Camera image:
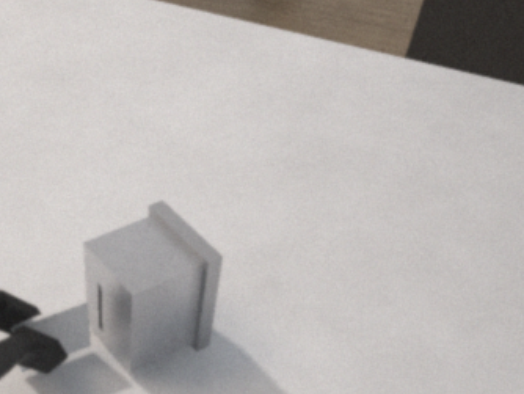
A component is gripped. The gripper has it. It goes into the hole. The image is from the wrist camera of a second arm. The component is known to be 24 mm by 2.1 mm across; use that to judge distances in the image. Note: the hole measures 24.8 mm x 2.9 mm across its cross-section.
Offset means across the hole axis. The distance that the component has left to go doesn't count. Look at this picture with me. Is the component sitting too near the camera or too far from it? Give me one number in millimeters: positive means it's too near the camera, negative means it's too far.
-4 mm

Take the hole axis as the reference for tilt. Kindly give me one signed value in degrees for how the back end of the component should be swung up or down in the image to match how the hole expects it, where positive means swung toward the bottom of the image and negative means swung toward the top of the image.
+3°

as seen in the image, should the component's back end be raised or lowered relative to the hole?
it should be lowered.

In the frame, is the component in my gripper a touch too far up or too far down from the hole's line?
down

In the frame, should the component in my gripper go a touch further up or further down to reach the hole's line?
up

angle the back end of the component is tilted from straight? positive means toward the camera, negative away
-3°

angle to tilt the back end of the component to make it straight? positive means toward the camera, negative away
+3°
